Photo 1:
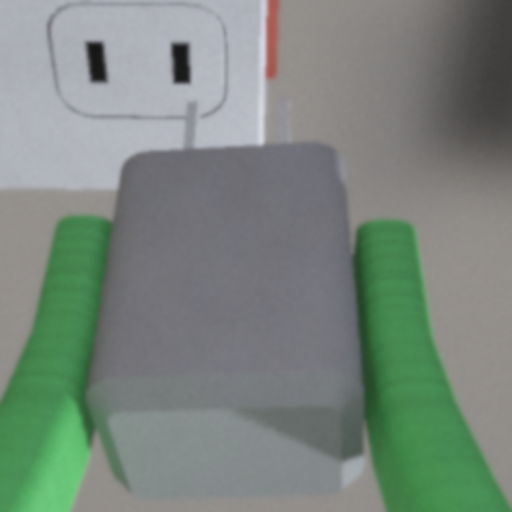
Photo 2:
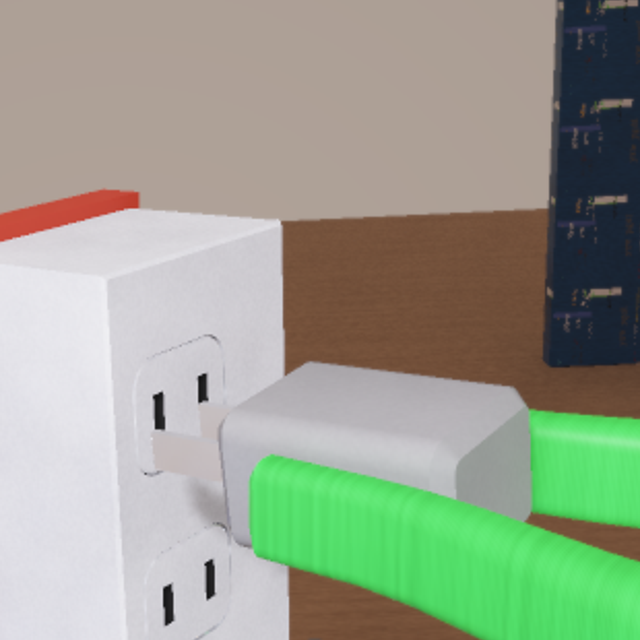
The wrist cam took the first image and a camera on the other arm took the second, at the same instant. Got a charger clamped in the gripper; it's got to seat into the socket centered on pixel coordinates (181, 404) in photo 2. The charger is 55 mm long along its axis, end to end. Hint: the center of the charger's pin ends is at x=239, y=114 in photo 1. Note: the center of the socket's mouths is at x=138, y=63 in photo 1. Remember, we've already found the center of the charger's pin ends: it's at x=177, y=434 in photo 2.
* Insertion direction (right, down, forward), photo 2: [-0.77, -0.15, 0.61]
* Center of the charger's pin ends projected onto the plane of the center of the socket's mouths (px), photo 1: x=240, y=69
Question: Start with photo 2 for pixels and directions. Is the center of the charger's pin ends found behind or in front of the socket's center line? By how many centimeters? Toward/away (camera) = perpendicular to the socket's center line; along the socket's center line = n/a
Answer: In front, 1.45 cm
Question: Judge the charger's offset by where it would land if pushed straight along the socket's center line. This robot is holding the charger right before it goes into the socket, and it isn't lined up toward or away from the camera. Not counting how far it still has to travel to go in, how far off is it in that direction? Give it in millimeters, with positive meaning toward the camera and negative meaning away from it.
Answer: +14.5 mm
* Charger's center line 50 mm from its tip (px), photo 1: x=231, y=416
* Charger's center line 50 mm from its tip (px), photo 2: x=463, y=484
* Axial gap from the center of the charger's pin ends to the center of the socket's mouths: 1.08 cm
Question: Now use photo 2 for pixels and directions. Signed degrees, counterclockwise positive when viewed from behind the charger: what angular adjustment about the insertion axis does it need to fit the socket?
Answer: -5
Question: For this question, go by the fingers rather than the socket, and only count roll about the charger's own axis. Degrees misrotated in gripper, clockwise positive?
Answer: -5°
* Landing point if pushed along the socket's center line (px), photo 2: x=125, y=423
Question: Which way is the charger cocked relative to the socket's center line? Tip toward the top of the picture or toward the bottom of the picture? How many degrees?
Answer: Down, 1°
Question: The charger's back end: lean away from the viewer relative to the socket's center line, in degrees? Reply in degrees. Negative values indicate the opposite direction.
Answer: -1
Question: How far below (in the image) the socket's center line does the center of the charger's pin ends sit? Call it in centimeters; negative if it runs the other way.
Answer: 0.50
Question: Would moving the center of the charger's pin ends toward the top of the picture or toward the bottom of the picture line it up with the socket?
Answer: Up
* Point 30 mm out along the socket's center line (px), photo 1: x=116, y=200
